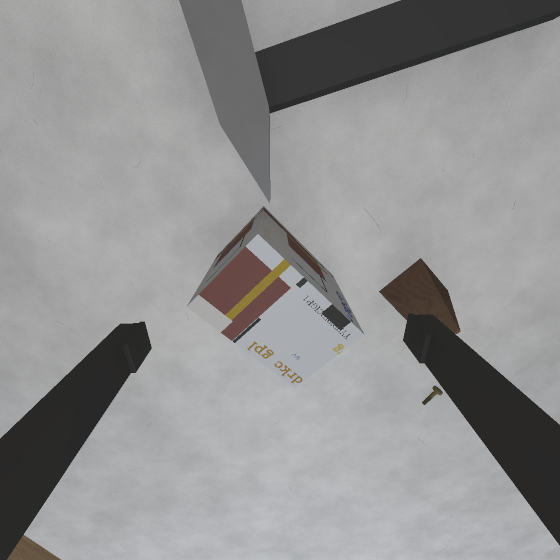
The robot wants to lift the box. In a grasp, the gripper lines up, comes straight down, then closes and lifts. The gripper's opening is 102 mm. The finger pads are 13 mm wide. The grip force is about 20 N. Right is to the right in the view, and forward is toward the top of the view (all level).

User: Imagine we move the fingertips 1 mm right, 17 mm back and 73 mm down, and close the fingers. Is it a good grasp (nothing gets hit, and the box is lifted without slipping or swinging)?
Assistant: Yes.
